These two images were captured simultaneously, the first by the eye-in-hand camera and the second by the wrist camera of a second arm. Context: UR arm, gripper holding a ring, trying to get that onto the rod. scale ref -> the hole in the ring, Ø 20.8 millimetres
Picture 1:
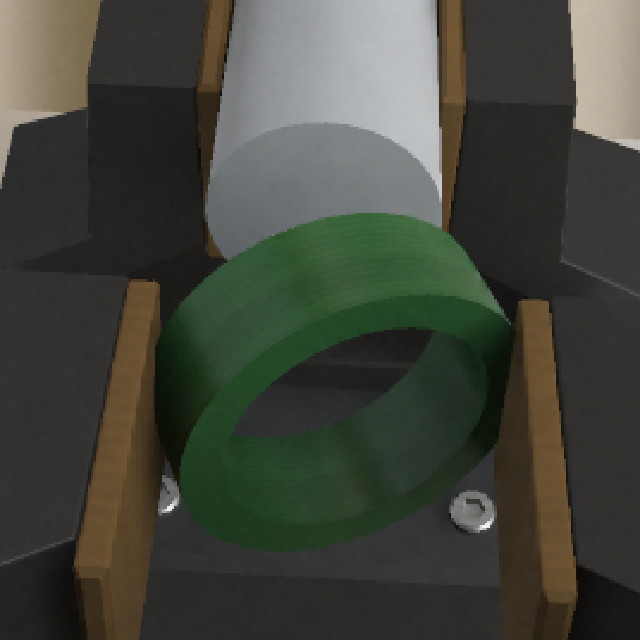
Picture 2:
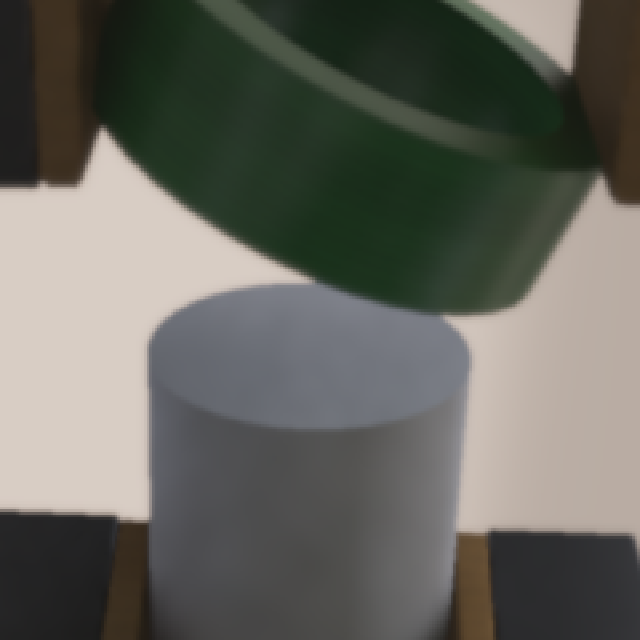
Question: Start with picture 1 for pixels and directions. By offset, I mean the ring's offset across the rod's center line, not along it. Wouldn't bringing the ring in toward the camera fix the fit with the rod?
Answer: Yes
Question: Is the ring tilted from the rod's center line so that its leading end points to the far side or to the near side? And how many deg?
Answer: 1° to the near side
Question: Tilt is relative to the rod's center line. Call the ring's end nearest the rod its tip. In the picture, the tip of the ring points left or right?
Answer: left
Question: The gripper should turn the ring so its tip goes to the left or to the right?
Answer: So the tip goes to the right.
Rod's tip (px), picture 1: [323, 215]
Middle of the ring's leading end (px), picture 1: [314, 344]
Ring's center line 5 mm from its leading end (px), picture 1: [338, 391]
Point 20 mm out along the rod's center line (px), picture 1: [312, 400]
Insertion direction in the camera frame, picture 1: [0.05, -0.65, 0.76]
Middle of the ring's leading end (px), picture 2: [313, 171]
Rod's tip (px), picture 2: [309, 350]
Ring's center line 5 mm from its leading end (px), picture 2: [353, 92]
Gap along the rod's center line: 12.1 mm
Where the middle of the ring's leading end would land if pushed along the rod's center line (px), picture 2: [305, 369]
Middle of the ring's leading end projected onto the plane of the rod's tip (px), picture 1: [321, 238]
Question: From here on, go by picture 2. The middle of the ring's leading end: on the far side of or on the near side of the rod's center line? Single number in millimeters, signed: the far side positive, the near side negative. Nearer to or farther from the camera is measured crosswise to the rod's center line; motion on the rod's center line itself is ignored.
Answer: -2.5
